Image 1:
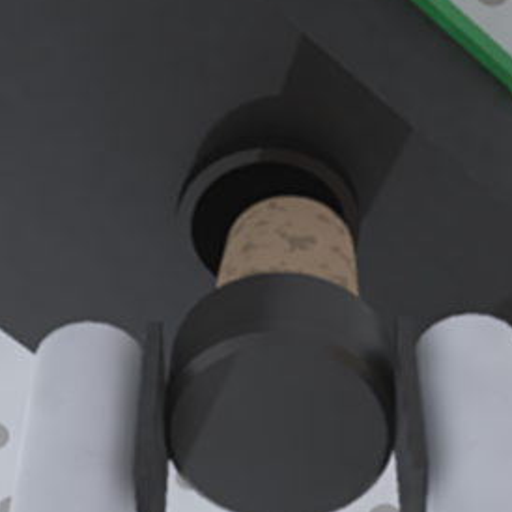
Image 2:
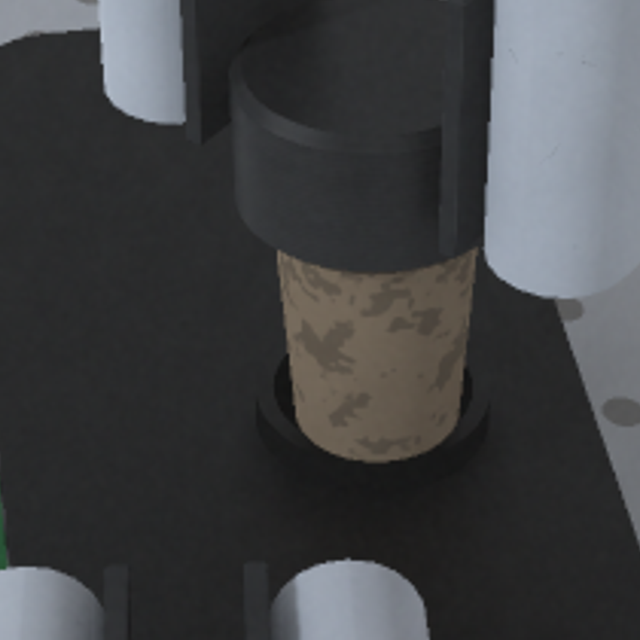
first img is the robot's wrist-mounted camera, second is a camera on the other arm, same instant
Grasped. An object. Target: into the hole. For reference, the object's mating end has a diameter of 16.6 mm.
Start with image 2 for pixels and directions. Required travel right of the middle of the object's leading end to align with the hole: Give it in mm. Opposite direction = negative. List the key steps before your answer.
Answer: Tip at (377, 408), hole at (372, 385)
Gap along the axis ≈ 0.5 mm
Pushed straight in, it lands at (377, 412)
Its miss has a component of 5.0 px right
Scale that way ≈ 11.46 px/mm
Offset = 5.0 / 11.46 = 0.4 mm
=> -0.4

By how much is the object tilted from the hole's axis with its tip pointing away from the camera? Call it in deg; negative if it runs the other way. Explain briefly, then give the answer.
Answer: If it were straight, the object would be seen about 48° from end-on
It's seen about 51° from end-on
Its tail end leans 51 - 48 = 3° away from the camera, so its tip points towards the camera
=> -3

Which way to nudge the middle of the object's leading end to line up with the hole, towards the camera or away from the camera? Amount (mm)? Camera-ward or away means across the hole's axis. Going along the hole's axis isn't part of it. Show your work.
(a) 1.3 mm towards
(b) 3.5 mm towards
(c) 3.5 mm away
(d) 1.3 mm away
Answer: Image 2: tip at (377, 408), hole at (372, 385)
Image 1: tip at (289, 251), hole at (268, 229)
Let g be the gap along the axis, d the offset away from image 2's camera, and s the offset to the right in image 2
s ≈ 0.4 mm
In image 2 it looks -2.0 mm out along the axis: 0.75 g + 0.66 d = -2.0
In image 1 it looks 2.5 mm out along the axis: 0.51 g - 0.7 d - 0.5 s = 2.5
Solving: g = 0.4 mm, d = -3.5 mm
=> c

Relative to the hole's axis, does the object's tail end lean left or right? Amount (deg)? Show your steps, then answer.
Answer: Tip at (377, 408)
30 mm back along its center line: (376, 117)
If it were straight, that would be at (385, 125)
The difference has a component of 9.5 px left
At about 12.6 px/mm, that's 9.5 / 12.6 = 0.8 mm
Its tail end leans asin(0.8 / 30) = 2° that way, so its tip points right
=> 2° left
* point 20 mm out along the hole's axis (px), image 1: (268, 328)
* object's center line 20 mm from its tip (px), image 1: (283, 349)
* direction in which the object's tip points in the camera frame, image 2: [0.06, 0.75, 0.66]
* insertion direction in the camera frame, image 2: [0.03, 0.72, 0.69]
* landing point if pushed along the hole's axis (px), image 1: (289, 249)
